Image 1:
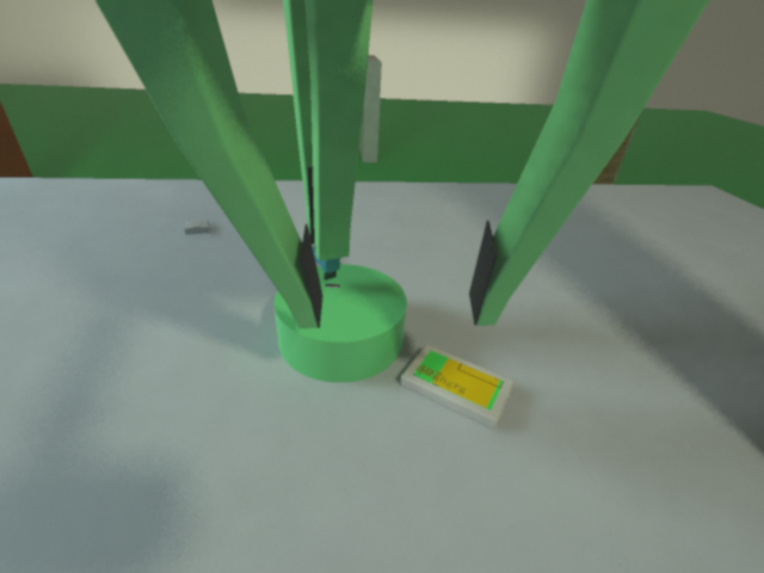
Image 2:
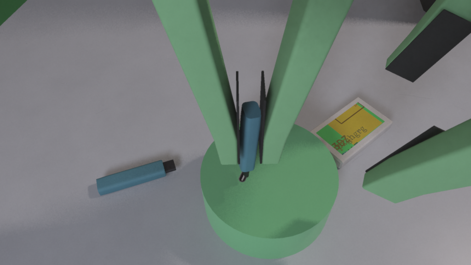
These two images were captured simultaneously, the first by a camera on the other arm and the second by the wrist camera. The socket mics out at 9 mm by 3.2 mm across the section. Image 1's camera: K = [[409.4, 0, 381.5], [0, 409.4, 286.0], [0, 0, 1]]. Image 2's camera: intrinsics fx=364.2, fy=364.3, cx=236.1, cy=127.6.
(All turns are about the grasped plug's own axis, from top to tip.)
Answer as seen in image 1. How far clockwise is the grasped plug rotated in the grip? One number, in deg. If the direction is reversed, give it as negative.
-14.4
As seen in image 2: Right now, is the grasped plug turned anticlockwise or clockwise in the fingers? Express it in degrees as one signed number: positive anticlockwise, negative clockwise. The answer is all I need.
+14.4
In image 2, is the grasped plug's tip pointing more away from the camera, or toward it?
away
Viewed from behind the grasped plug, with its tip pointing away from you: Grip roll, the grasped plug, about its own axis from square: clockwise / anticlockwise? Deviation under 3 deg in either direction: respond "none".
anticlockwise
